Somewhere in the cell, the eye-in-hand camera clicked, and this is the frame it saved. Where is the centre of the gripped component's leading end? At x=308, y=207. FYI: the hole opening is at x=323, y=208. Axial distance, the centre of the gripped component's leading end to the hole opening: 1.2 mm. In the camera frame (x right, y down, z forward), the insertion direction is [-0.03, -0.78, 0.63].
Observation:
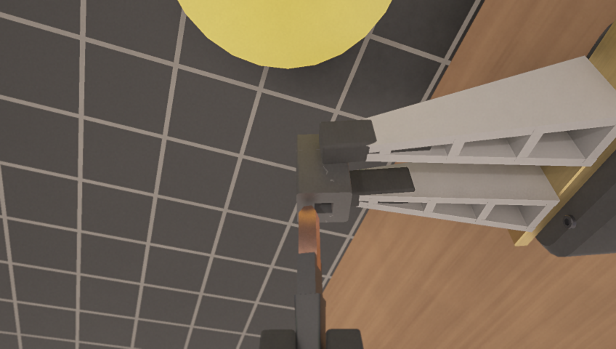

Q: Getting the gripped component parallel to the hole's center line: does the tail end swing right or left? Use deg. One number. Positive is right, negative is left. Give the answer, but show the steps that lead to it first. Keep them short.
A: Tip at x=308, y=207
30 mm back along its center line: x=310, y=310
If it were straight, that would be at x=312, y=306
The difference has a component of 2.2 px left
At about 3.87 px/mm, that's 2.2 / 3.87 = 0.6 mm
Its tail end leans asin(0.6 / 30) = 1° that way, so its tip points right
Answer: +1
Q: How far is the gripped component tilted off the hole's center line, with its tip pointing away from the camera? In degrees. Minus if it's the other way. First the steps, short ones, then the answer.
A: Tip at x=308, y=207
30 mm back along its center line: x=310, y=310
If it were straight, that would be at x=312, y=306
The difference has a component of 4.6 px farther from the camera
At about 1.37 px/mm, that's 4.6 / 1.37 = 3.4 mm
Its tail end leans asin(3.4 / 30) = 7° that way, so its tip points closer to the camera
Answer: -7
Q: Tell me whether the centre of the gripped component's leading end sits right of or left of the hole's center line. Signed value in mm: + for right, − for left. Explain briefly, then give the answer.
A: Tip at x=308, y=207, hole at x=323, y=208
Gap along the axis ≈ 1.2 mm
Pushed straight in, it lands at x=308, y=204
Its miss has a component of 14.5 px left
Scale that way ≈ 3.25 px/mm
Offset = 14.5 / 3.25 = 4.5 mm
Answer: -4.5
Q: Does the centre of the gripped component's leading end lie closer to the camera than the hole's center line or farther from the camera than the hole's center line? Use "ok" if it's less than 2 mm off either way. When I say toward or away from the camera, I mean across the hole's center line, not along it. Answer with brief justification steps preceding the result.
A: Tip at x=308, y=207, hole at x=323, y=208
Gap along the axis ≈ 1.2 mm
Pushed straight in, it lands at x=308, y=204
Its miss has a component of 4.9 px closer to the camera
Scale that way ≈ 1.81 px/mm
Offset = 4.9 / 1.81 = 2.7 mm
Answer: closer
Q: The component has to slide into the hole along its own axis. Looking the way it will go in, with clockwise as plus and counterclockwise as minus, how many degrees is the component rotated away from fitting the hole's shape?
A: -13°
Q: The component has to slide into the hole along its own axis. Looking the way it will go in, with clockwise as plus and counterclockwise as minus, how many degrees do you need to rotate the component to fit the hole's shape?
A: +13°
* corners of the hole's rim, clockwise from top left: x=314, y=203, x=333, y=203, x=332, y=213, x=314, y=213
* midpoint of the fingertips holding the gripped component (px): x=310, y=345
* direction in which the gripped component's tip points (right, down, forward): [-0.01, -0.84, 0.54]
